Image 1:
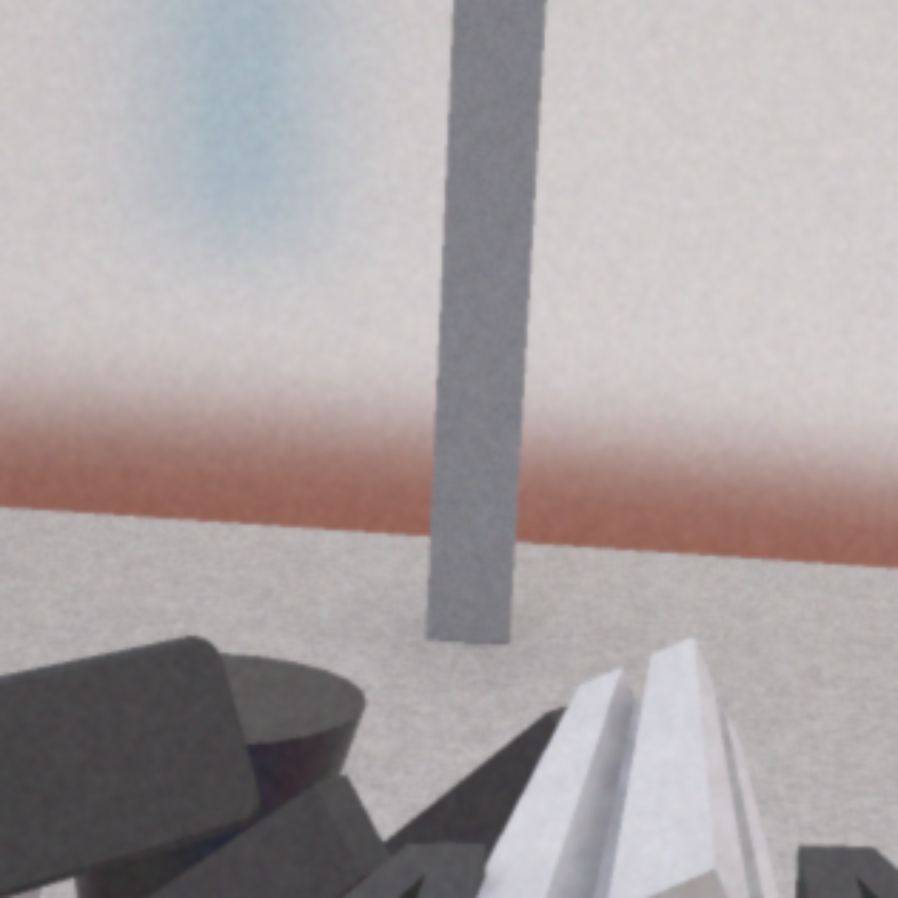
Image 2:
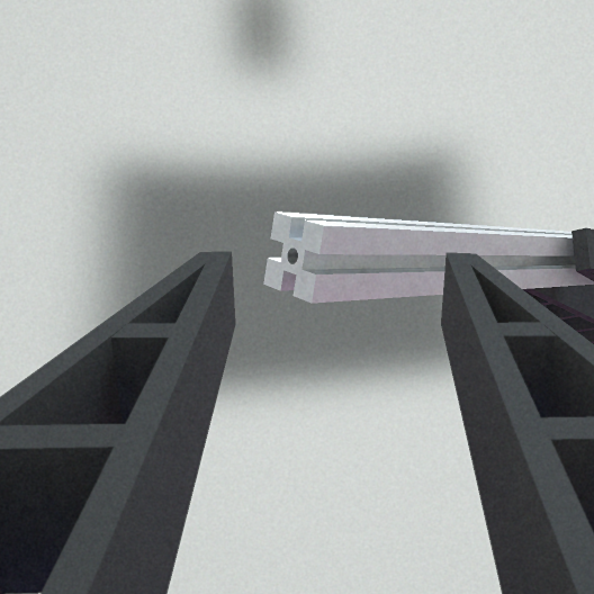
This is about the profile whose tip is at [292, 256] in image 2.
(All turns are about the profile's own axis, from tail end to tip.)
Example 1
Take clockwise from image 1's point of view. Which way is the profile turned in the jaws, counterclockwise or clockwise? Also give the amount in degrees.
24° counterclockwise

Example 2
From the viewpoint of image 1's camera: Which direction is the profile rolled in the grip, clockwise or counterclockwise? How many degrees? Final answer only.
24° counterclockwise
